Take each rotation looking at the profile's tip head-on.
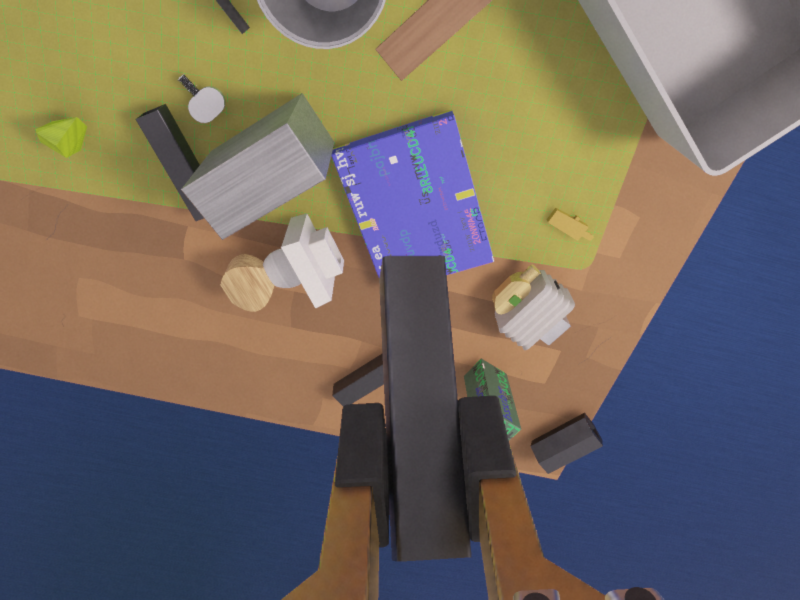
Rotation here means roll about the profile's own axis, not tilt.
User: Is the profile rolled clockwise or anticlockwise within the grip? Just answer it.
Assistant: anticlockwise
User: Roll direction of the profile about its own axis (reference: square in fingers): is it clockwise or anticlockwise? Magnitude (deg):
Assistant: anticlockwise, 8 degrees
